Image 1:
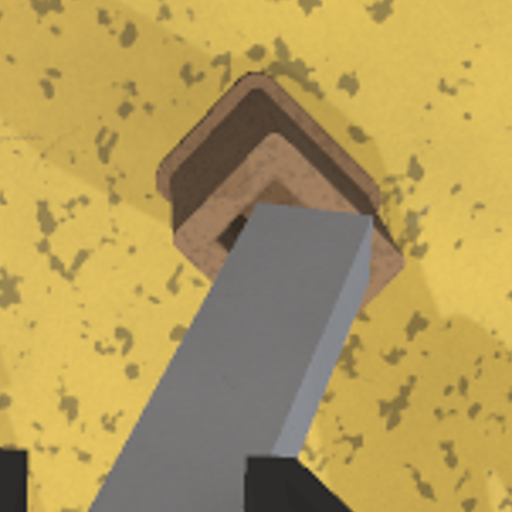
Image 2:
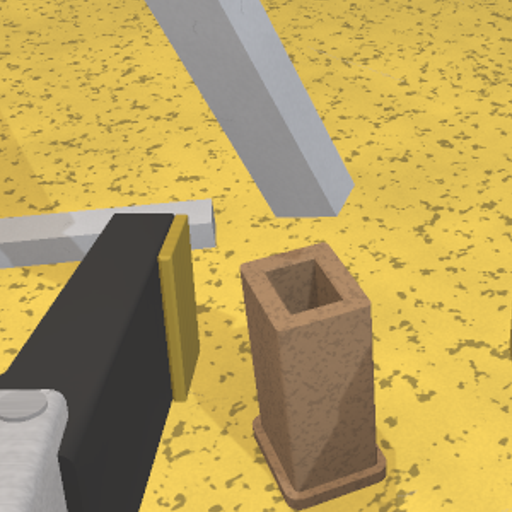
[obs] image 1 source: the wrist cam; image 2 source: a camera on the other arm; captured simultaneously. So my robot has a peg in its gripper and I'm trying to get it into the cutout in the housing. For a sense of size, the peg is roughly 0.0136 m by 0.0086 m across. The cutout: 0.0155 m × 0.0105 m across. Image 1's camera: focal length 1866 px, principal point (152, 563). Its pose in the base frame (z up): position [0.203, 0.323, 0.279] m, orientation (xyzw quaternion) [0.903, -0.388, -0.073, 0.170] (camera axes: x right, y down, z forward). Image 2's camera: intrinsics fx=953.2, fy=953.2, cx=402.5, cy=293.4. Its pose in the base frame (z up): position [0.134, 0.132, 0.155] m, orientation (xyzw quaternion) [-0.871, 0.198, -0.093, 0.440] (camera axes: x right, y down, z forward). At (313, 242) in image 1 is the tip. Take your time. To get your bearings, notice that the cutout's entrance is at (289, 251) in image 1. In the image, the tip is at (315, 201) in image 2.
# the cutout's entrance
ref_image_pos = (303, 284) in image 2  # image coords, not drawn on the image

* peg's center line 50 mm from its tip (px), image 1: (206, 467)
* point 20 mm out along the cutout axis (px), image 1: (300, 288)
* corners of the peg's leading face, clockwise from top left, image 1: (257, 202), (373, 215), (368, 283), (255, 269)
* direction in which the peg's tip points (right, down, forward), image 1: [0.27, -0.56, 0.78]
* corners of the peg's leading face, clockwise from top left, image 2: (295, 187), (354, 184), (336, 216), (276, 218)
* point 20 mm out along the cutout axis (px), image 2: (295, 194)
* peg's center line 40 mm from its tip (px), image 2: (212, 16)
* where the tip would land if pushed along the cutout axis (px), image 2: (320, 273)
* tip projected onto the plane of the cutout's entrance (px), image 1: (303, 215)
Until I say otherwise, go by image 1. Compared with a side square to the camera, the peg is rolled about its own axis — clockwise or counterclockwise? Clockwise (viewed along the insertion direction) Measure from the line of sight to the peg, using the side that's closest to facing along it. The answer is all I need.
counterclockwise
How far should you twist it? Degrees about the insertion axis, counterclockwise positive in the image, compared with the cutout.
-42
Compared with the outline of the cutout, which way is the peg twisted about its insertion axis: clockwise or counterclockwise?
It's twisted counterclockwise.
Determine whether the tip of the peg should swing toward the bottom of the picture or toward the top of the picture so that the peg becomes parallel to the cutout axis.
down
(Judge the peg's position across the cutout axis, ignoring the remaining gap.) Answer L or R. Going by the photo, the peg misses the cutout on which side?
R
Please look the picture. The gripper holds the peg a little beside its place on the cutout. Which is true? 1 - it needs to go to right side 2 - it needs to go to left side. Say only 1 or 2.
2
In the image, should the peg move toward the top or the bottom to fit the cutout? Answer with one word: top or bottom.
bottom
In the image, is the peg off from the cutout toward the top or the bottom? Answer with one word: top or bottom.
top
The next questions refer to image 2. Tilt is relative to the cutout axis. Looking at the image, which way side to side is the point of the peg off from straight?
Right
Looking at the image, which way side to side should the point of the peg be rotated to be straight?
Left
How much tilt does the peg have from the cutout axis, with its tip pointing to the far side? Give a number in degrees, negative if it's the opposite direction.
5
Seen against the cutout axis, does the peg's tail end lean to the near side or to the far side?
near side
